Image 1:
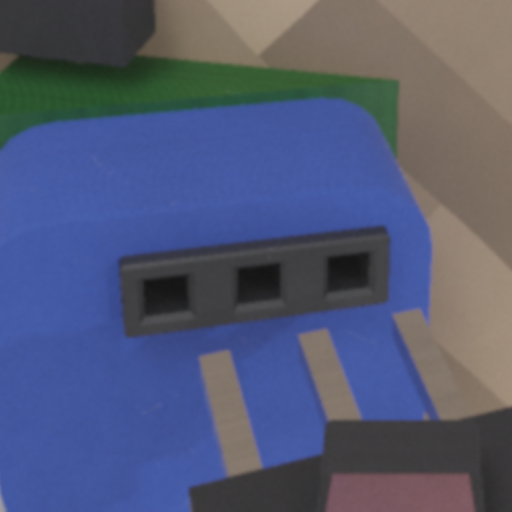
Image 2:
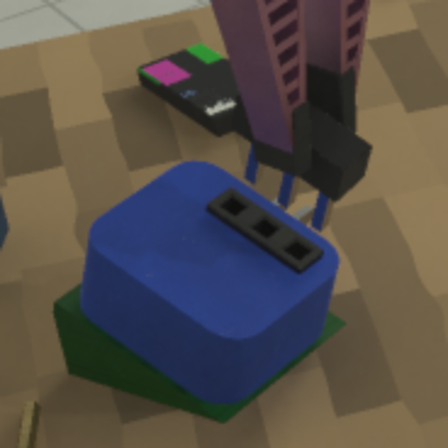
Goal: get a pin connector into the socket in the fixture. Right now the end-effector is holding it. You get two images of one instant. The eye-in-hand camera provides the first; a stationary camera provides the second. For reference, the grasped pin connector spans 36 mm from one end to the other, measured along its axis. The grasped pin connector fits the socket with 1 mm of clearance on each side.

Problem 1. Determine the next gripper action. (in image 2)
Swing the pin connector's tail end 7° farther from the camera, pivoting on its leading end. Shift the pin connector 4.1 mm left and 2.0 mm farther from the camera. Then slide it straight in.

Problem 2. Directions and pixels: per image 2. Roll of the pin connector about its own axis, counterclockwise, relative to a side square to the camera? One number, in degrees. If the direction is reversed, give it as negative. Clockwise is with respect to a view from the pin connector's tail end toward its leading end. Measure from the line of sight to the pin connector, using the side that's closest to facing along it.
-28
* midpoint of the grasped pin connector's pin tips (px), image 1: (312, 342)
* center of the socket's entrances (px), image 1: (259, 287)
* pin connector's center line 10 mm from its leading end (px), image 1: (334, 403)
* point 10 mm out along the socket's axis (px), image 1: (271, 334)
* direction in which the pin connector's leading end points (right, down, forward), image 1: [-0.32, -0.47, 0.82]
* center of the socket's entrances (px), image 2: (265, 226)
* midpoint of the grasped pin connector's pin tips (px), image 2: (285, 201)
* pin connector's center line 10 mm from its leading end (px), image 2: (291, 179)
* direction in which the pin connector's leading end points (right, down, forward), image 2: [-0.27, 0.63, 0.73]
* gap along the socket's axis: 13.1 mm
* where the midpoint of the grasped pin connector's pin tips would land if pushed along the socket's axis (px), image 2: (278, 234)
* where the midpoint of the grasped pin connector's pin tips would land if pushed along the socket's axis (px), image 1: (294, 280)
